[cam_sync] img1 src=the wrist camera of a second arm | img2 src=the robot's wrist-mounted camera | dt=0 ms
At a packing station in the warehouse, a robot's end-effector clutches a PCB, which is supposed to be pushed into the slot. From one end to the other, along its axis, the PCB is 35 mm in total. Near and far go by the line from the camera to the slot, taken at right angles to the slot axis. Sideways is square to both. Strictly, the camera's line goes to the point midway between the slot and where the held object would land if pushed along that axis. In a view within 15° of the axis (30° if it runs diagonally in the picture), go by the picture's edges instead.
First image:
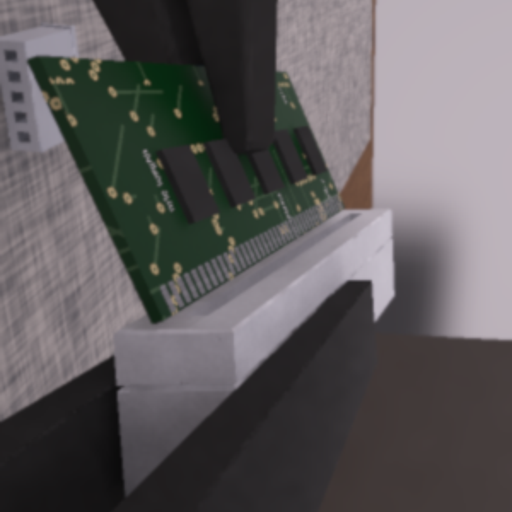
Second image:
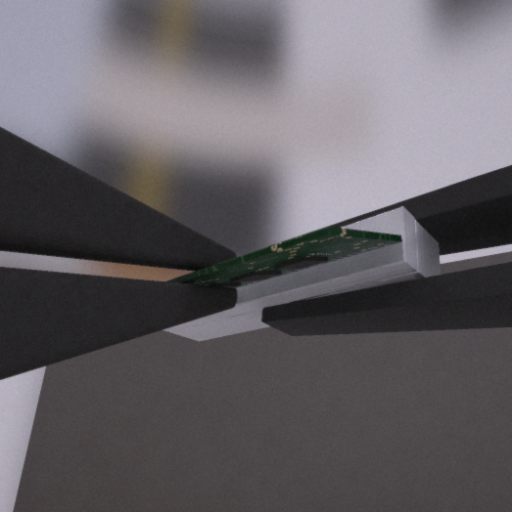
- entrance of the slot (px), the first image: x=301, y=248
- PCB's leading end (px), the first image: x=279, y=248
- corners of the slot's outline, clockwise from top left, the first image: x=186, y=314, x=350, y=213, x=362, y=213, x=209, y=314
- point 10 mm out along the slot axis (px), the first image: x=299, y=197
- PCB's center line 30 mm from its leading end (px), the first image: x=211, y=94
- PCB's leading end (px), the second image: x=265, y=277
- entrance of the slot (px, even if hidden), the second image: x=252, y=278
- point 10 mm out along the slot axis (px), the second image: x=229, y=267
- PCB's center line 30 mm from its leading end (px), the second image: x=192, y=280
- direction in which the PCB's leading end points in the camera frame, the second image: [0.63, -0.12, 0.77]
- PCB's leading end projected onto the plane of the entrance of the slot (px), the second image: x=268, y=279
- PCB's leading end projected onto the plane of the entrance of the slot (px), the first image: x=280, y=256
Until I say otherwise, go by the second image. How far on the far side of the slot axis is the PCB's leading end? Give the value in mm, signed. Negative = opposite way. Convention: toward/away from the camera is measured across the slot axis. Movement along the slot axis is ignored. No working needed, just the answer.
-6.4
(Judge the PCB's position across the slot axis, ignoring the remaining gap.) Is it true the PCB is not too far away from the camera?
Yes
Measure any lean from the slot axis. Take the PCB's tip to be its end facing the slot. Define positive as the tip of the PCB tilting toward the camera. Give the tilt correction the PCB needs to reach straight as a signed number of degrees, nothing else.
12
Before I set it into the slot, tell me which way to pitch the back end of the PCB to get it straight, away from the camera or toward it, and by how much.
Away from the camera by 12°
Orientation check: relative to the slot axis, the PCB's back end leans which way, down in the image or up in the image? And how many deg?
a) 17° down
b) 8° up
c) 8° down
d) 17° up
a
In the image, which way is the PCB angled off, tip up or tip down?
Tip up
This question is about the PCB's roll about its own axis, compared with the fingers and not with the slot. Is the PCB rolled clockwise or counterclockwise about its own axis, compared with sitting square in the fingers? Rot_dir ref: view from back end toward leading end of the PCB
counterclockwise
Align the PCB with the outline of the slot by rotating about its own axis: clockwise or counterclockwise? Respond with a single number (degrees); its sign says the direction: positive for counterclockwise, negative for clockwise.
0
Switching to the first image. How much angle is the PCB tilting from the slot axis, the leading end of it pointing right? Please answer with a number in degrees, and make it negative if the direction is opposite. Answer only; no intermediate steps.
20
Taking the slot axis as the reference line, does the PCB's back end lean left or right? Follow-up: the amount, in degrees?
left, 20°
